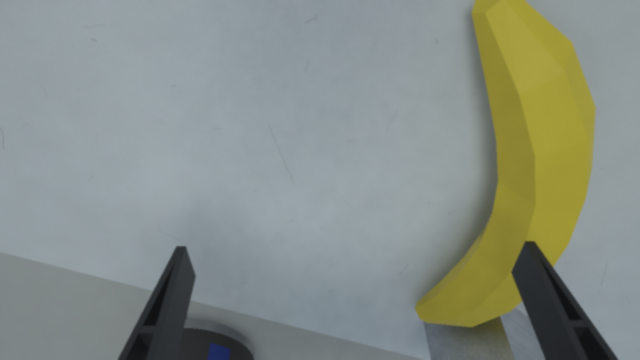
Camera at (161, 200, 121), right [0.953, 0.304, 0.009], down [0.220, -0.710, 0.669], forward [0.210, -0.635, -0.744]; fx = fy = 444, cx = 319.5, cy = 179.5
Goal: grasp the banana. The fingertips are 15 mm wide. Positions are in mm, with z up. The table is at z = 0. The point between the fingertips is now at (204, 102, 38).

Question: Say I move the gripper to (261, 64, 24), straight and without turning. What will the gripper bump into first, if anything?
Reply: Nothing

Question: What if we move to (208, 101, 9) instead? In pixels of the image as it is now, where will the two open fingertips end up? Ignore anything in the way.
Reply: (219, 198) and (498, 195)
